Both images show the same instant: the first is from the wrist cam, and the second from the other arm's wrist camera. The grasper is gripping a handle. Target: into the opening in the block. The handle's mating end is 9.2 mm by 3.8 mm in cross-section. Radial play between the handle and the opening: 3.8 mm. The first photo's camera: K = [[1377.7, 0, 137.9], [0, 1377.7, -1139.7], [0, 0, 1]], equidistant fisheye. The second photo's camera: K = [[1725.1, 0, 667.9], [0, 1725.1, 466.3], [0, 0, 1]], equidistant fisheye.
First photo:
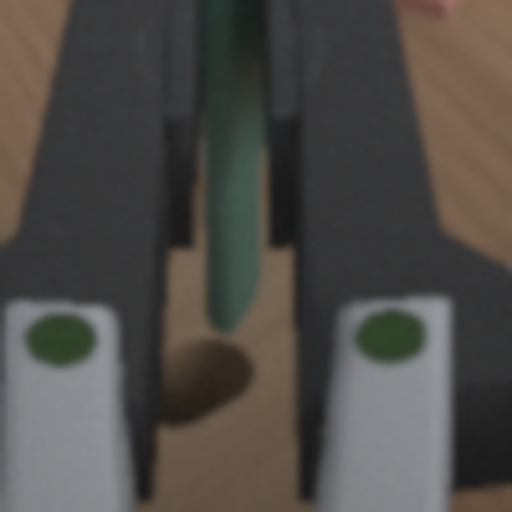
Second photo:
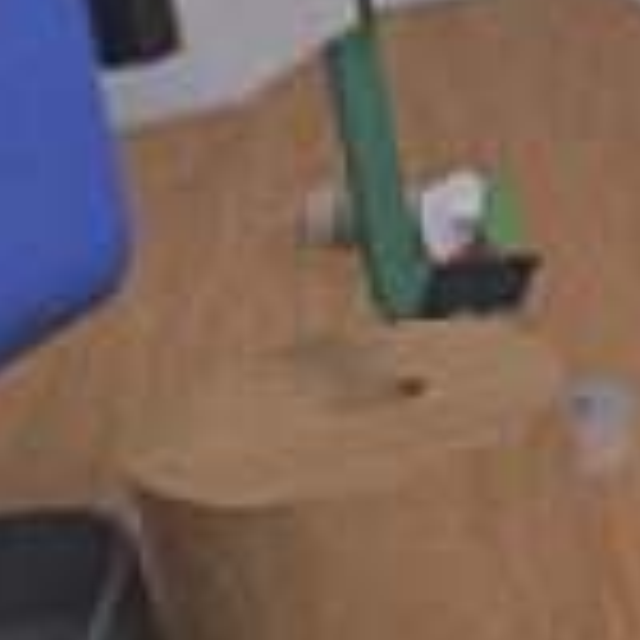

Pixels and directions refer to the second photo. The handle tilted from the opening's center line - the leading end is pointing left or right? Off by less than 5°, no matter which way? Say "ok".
ok

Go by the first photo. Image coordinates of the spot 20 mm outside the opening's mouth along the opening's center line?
(186, 318)

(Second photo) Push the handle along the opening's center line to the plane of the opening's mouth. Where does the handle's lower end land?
(415, 384)

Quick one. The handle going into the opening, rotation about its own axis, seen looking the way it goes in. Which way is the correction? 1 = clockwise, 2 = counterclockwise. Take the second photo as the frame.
1

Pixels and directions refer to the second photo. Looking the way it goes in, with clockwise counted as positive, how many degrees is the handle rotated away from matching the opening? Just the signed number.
-25

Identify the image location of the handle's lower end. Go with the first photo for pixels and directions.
(233, 318)

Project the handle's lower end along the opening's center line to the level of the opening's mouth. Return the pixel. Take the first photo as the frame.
(233, 354)

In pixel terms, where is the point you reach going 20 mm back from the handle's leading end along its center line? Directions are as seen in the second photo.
(379, 198)

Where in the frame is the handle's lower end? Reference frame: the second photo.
(402, 319)

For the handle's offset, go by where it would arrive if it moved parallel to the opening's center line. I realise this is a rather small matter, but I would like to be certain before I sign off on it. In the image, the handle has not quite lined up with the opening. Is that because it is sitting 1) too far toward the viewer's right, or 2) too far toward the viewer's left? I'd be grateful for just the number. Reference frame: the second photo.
1

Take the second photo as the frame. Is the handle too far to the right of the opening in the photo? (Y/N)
Y

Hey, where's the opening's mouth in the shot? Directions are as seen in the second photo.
(374, 395)

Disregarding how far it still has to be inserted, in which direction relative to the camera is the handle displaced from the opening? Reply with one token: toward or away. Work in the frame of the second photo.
away

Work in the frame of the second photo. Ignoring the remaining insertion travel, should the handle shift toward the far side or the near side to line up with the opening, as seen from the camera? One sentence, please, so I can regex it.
It should shift toward the near side.

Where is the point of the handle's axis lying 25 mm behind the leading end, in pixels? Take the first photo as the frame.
(233, 225)

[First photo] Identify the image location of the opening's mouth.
(189, 383)

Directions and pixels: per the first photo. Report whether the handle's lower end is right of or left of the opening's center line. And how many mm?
5.3 mm right

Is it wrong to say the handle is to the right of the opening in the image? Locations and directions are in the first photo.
No

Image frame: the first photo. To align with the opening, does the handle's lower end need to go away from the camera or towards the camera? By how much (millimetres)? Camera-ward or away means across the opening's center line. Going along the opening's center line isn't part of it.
4.5 mm towards

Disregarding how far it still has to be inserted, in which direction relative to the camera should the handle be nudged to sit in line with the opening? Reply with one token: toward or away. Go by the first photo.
toward
